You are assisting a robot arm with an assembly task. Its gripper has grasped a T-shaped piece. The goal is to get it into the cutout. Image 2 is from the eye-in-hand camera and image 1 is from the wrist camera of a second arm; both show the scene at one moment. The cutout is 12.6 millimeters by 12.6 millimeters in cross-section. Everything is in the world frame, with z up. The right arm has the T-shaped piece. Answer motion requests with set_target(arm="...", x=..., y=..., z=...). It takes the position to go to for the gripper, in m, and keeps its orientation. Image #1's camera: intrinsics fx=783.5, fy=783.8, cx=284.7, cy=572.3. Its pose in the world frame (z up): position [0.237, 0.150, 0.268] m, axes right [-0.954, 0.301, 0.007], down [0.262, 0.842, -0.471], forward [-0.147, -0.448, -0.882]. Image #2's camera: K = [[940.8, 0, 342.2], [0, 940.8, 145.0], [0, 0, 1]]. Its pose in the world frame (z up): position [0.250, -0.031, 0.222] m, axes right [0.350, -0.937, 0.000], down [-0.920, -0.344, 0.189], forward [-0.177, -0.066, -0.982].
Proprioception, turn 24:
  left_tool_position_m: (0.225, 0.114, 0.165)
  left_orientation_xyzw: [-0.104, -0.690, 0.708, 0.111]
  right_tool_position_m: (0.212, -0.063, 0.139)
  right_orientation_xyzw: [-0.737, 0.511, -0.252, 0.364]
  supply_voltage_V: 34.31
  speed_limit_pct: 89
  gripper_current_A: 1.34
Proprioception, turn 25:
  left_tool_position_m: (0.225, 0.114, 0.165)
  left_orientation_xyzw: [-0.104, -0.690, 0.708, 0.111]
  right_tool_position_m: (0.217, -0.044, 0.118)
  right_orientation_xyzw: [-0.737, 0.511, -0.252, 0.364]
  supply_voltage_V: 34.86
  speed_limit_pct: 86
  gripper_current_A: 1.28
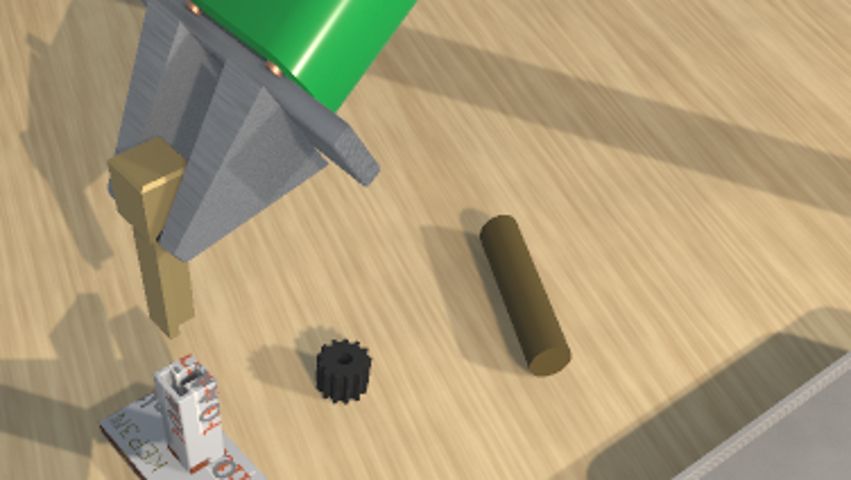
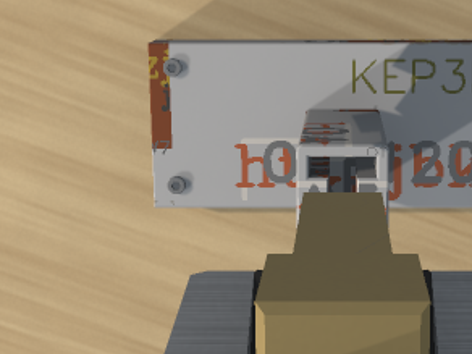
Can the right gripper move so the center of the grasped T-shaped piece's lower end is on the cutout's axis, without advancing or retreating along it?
set_target(arm="right", x=0.217, y=-0.044, z=0.118)

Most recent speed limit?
86%

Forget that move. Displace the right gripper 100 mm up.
set_target(arm="right", x=0.217, y=-0.044, z=0.218)
